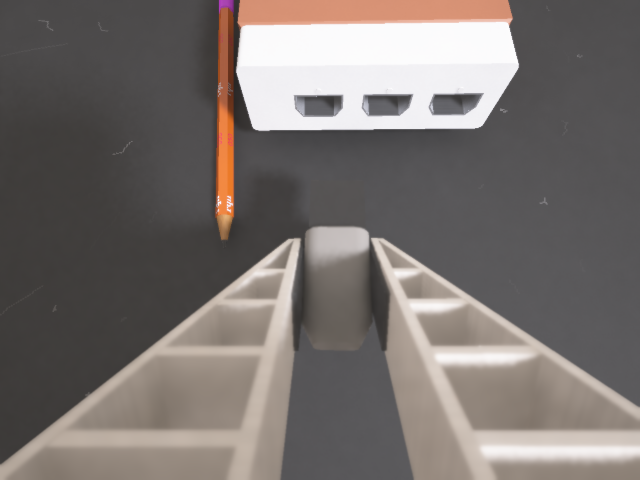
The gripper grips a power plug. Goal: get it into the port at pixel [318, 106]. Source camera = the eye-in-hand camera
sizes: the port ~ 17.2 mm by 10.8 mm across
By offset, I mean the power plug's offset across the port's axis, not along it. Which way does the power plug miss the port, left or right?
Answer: right

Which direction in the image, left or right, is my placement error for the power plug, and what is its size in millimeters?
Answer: Right, 6.1 mm

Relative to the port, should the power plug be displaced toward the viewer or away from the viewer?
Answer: Away from the viewer

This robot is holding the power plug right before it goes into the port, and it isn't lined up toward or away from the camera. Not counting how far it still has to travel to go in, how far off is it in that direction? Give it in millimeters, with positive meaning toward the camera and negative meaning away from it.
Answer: +8.1 mm

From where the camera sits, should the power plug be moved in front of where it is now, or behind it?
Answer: behind

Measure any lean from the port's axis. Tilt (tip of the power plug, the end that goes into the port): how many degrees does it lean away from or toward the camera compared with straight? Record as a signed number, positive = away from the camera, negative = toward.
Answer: 8°
